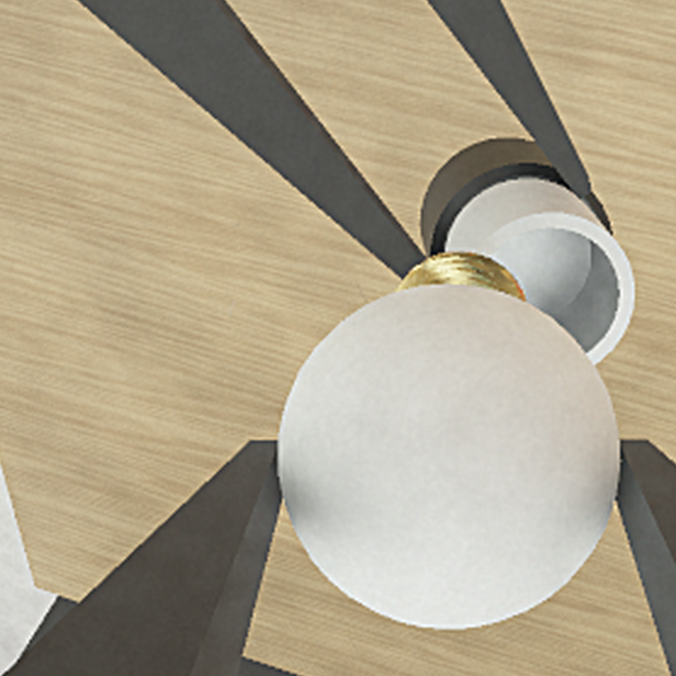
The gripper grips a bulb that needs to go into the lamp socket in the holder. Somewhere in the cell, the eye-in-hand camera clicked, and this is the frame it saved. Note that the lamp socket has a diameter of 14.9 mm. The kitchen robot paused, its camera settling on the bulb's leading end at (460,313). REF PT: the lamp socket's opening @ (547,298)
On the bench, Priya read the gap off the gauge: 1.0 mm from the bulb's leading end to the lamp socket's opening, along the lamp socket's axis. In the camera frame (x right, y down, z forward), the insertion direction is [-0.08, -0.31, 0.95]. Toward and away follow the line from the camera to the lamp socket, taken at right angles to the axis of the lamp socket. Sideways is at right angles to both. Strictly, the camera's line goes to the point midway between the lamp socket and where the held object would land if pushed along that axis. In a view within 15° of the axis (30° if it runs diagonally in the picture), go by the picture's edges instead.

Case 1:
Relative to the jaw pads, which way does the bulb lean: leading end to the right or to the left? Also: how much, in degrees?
right, 3 degrees

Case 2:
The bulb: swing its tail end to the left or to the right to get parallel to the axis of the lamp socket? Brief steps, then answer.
Leading end at (460,313)
30 mm back along its center line: (448,452)
If it were straight, that would be at (502,438)
The difference has a component of 54.4 px to the left
At about 12.79 px/mm, that's 54.4 / 12.79 = 4.3 mm
Its tail end leans asin(4.3 / 30) = 8° that way, so its leading end points to the right
Answer: right

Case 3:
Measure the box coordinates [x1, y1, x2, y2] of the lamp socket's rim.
[474, 228, 619, 366]

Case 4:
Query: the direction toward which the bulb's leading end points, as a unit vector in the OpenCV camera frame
[0.06, -0.35, 0.93]

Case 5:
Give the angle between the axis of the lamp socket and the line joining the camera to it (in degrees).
21 degrees

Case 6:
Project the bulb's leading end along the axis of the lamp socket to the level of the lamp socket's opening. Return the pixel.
(459,310)

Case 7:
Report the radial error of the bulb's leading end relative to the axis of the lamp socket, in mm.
9.0 mm

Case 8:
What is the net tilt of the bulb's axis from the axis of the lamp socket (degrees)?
8 degrees
